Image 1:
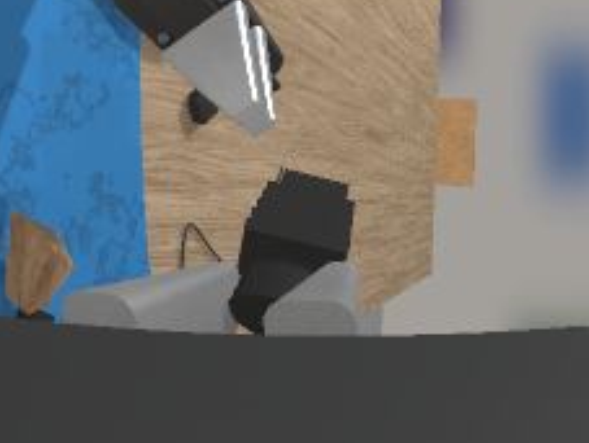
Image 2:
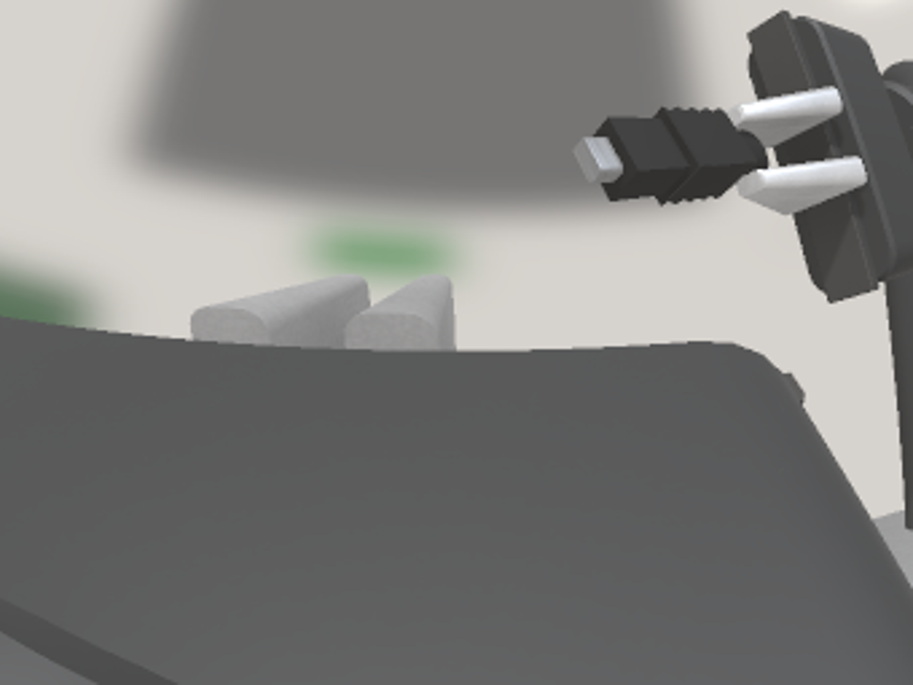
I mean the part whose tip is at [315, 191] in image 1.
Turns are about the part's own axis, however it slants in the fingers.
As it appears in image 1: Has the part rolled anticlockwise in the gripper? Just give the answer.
no

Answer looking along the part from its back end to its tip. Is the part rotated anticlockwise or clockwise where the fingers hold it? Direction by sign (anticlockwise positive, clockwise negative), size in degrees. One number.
-17

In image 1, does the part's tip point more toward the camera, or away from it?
away

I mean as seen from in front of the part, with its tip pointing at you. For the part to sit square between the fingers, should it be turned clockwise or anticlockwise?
clockwise
